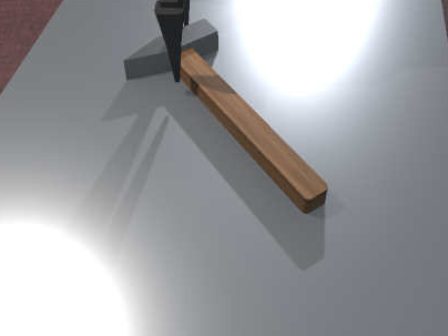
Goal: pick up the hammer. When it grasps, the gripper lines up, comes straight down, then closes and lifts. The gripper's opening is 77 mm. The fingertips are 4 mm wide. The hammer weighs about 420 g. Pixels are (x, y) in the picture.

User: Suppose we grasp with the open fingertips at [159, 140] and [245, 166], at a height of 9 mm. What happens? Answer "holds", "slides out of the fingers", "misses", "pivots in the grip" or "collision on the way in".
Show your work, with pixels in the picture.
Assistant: Way in: clear.
Between the pads: nothing. They close 15 mm to the side of it.
Answer: misses
